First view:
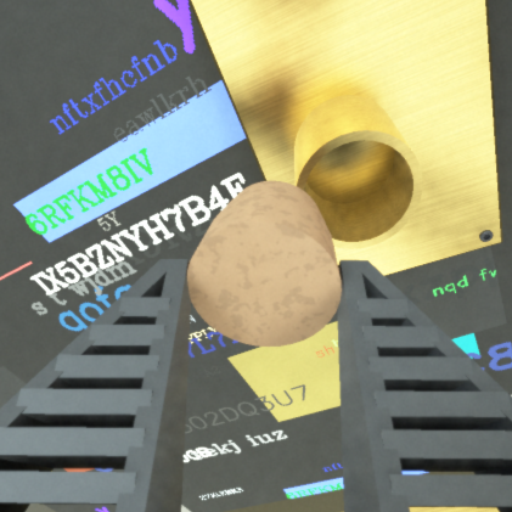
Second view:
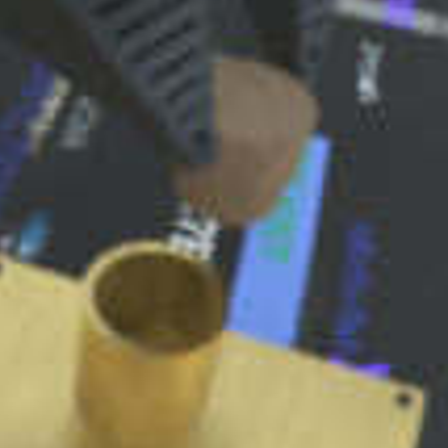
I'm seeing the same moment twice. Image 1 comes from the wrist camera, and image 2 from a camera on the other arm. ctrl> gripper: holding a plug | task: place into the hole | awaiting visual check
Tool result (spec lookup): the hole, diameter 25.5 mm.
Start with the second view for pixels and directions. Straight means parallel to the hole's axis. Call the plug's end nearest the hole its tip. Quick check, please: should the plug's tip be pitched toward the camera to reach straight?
No

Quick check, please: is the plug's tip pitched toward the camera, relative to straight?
Yes

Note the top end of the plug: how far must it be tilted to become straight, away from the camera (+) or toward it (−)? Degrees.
-2°

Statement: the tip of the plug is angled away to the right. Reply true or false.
false

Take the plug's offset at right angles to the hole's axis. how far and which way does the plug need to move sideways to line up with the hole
9.7 mm left

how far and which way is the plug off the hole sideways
9.7 mm right

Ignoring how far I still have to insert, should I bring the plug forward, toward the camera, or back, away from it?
I should bring it forward.

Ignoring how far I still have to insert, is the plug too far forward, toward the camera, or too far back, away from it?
It's too far back.
